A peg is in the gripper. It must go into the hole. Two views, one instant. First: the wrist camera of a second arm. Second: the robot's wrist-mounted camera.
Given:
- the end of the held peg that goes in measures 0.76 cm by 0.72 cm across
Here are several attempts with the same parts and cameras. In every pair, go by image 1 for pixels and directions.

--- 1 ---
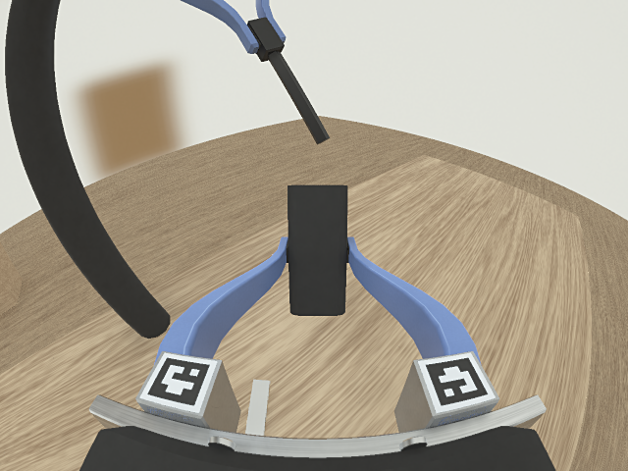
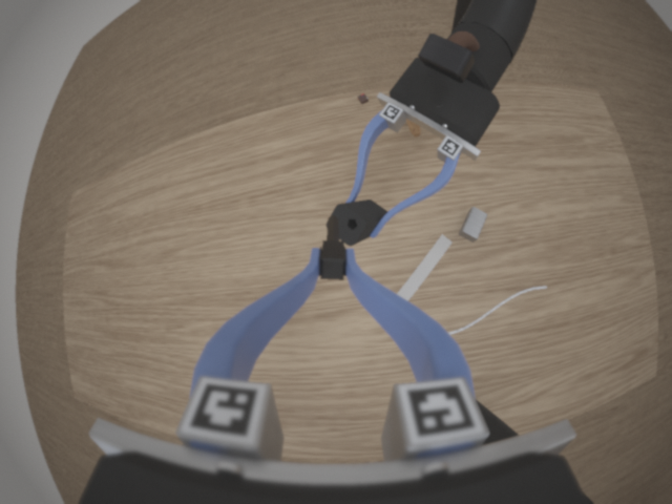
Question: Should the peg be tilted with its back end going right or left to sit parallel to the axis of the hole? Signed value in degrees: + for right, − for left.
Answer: +28
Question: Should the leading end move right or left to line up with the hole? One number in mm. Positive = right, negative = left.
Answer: -7.5
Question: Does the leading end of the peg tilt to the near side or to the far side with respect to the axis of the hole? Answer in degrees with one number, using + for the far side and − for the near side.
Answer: +6
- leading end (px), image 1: [323, 141]
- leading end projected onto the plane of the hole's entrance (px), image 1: [323, 185]
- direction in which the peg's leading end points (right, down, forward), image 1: [0.47, 0.86, 0.22]

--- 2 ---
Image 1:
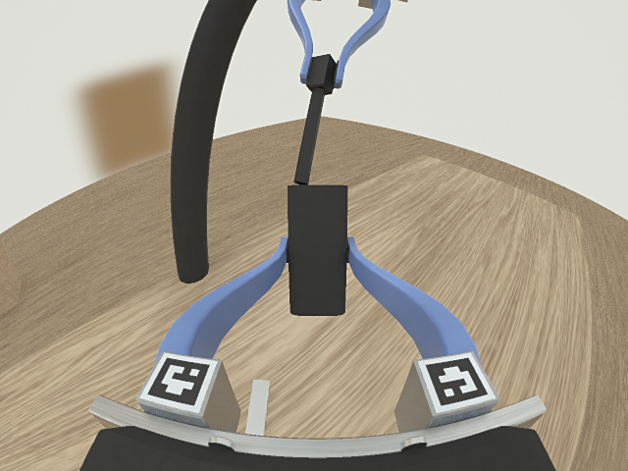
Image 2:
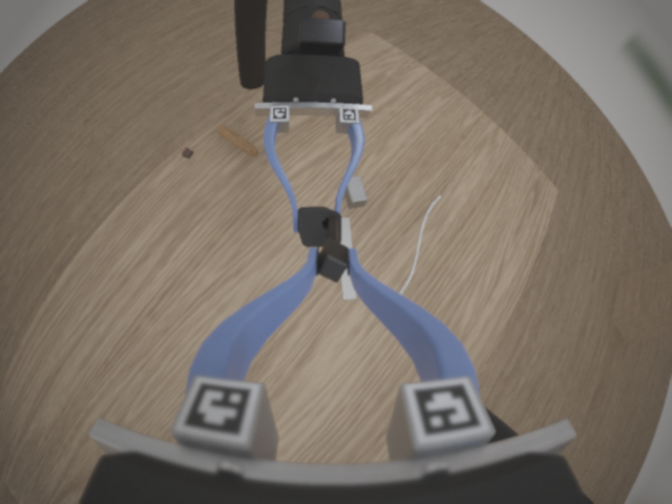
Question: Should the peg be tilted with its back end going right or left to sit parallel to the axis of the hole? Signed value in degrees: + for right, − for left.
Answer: -10
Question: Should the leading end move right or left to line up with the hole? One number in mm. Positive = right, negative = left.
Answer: +3.9
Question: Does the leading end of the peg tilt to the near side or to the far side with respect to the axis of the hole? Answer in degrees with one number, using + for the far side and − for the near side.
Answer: -11
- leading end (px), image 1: [301, 183]
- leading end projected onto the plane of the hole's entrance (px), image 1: [301, 185]
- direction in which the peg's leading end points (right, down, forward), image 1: [-0.16, 0.99, -0.06]
